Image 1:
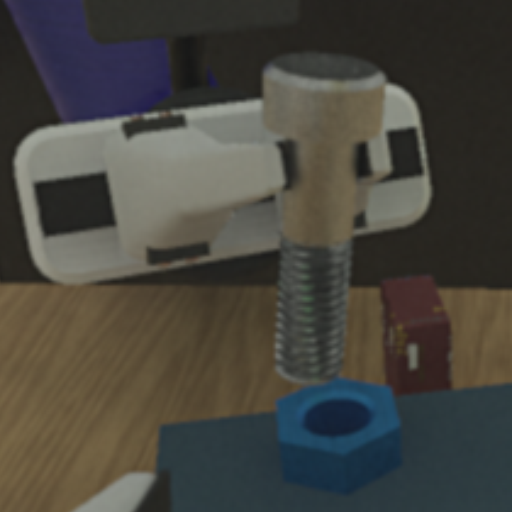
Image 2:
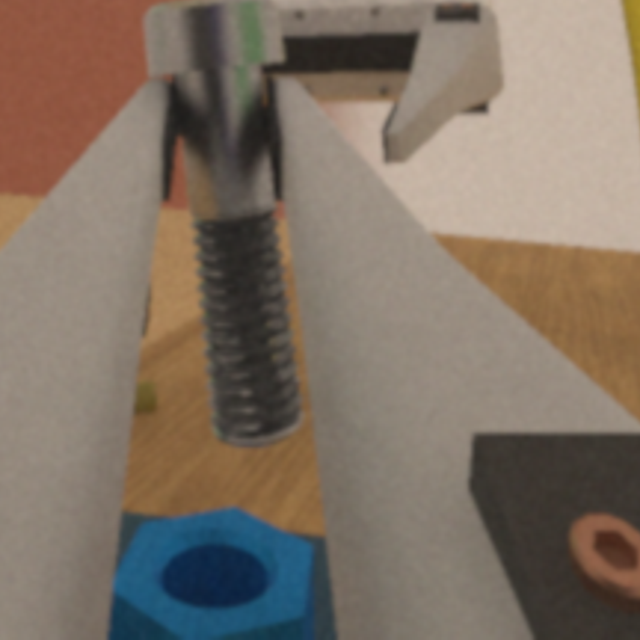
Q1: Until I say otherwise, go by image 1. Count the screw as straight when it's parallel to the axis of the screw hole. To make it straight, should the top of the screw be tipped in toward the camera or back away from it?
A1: It should be tipped 2 degrees in toward the camera.

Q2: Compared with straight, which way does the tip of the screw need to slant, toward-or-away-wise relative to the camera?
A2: Away from the camera

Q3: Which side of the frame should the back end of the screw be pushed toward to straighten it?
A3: Left

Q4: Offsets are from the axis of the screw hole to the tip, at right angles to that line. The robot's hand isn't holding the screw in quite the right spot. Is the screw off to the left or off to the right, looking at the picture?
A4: It's off to the left.

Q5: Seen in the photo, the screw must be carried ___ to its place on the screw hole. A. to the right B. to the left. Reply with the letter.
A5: A

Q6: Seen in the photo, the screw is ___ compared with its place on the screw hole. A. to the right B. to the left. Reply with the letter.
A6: B

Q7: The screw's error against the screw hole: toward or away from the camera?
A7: Toward

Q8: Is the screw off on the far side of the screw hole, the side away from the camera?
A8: No

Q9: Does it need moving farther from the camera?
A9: Yes.
